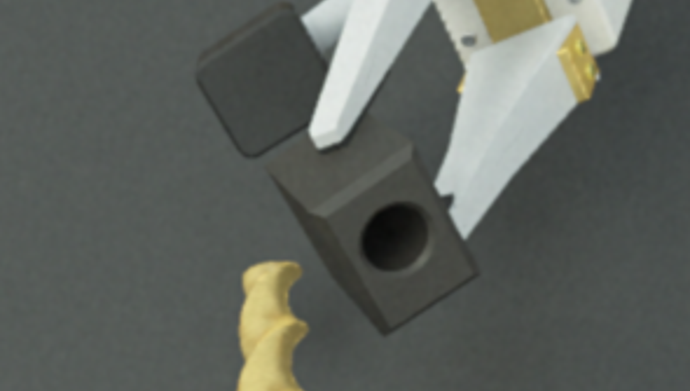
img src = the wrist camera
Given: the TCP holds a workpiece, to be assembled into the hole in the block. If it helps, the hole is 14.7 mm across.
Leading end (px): (272, 275)
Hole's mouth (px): (397, 240)
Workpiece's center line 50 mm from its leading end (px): (274, 375)
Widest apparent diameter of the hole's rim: 72 px
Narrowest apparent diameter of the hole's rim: 61 px
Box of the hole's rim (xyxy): [364, 206, 430, 273]
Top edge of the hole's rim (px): (400, 206)
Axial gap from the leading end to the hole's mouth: 4 mm
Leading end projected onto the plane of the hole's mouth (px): (268, 269)
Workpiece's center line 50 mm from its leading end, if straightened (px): (343, 371)
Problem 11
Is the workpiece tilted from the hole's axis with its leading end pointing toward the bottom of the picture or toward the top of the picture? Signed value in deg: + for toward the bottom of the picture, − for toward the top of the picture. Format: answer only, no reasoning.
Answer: -1
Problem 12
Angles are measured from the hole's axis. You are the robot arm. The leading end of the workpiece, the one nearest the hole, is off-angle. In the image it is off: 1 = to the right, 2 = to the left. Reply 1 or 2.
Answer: 1
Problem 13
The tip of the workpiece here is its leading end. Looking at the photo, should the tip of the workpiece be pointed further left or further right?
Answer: It should be pointed further left.
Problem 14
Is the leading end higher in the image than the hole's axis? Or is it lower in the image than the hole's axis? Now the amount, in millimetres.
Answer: Lower, 5 mm
